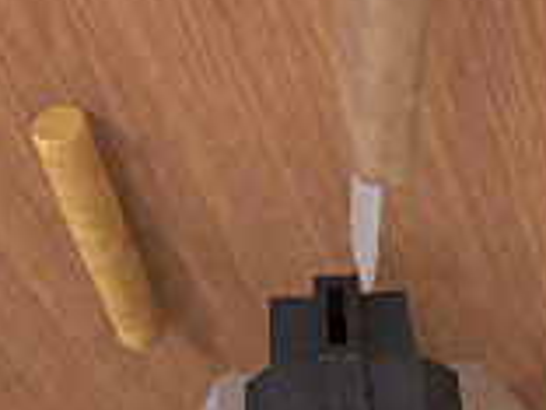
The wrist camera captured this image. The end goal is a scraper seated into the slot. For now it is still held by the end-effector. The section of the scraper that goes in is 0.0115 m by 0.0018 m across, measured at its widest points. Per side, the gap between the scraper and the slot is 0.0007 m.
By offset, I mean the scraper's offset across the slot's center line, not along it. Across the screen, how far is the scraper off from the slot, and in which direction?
5.5 mm to the right

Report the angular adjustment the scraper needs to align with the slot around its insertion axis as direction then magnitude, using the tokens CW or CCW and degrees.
CW 10

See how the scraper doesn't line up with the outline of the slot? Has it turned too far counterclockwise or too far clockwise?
counterclockwise

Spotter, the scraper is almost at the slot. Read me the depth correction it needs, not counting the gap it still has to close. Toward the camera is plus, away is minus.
+2.0 mm

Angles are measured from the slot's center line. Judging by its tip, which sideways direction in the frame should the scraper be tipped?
Right

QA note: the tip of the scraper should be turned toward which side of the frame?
Right
